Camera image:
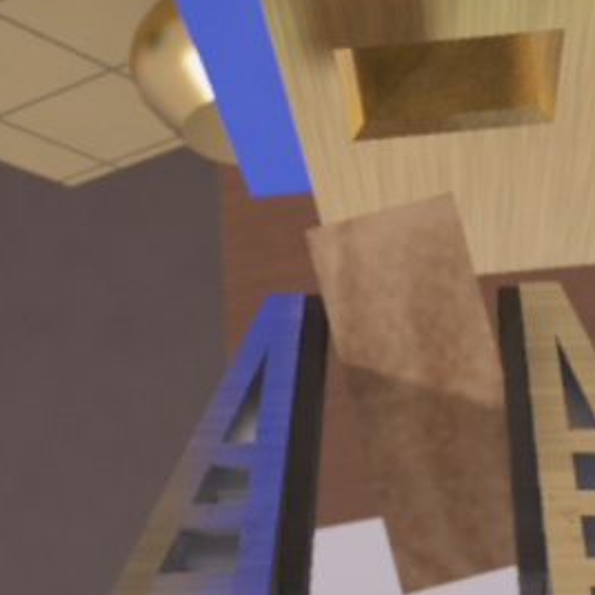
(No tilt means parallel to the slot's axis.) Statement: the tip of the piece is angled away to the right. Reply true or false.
false

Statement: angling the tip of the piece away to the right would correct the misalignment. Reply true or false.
true

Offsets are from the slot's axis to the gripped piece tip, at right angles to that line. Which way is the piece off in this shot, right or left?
It's off to the left.

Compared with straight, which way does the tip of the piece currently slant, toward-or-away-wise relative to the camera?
Toward the camera

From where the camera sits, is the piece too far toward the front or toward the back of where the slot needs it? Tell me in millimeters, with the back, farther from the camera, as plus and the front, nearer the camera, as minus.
+6 mm
